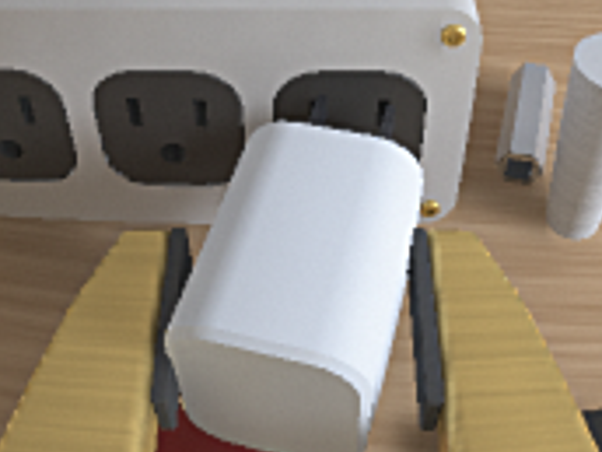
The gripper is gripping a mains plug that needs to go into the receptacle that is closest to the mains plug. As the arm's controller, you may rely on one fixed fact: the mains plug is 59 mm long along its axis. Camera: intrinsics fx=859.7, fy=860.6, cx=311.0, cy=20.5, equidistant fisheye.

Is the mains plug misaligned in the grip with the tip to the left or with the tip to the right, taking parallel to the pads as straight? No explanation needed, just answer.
Right
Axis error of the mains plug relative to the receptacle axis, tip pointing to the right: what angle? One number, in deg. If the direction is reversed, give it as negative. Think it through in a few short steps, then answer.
Tip at [355, 130]
50 mm back along its center line: [283, 358]
If it were straight, that would be at [367, 361]
The difference has a component of 84.6 px to the left
At about 6.68 px/mm, that's 84.6 / 6.68 = 12.7 mm
Its rear end leans asin(12.7 / 50) = 15° that way, so its tip points to the right
Answer: 15
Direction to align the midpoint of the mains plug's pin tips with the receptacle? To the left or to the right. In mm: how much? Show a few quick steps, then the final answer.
Tip at [355, 130], receptacle at [348, 133]
Gap along the axis ≈ 1.8 mm
Pushed straight in, it lands at [355, 123]
Its miss has a component of 7.1 px to the right
Scale that way ≈ 5.25 px/mm
Offset = 7.1 / 5.25 = 1.4 mm
Answer: Left, 1.4 mm
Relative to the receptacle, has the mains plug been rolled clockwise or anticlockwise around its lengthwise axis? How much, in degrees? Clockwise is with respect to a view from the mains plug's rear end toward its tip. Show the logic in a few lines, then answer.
Across its tip, its midline runs from [319, 123] to [392, 136]
Matched to the receptacle, that would run from [319, 123] to [392, 136]
So it's rolled about 0°
Answer: 0°
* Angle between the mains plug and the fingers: 15°
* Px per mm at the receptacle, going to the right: 5.2
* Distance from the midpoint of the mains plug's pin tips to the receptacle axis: 2.8 mm
